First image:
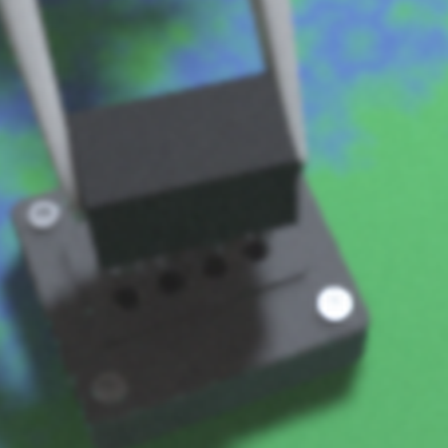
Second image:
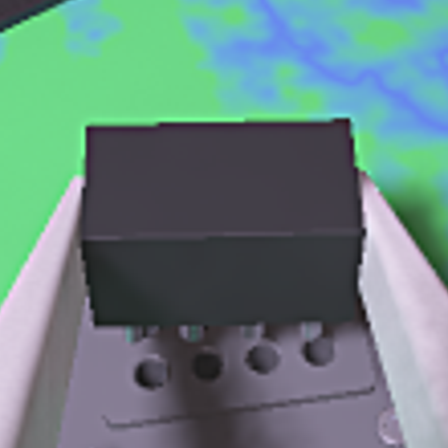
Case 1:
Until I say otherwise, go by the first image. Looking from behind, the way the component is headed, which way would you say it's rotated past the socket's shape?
Clockwise.
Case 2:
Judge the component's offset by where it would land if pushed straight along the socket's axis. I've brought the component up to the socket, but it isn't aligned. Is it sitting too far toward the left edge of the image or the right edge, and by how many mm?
The right edge, 1.3 mm
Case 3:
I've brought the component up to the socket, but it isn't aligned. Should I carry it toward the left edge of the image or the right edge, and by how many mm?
The left edge, 1.3 mm
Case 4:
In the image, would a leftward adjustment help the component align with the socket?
Yes
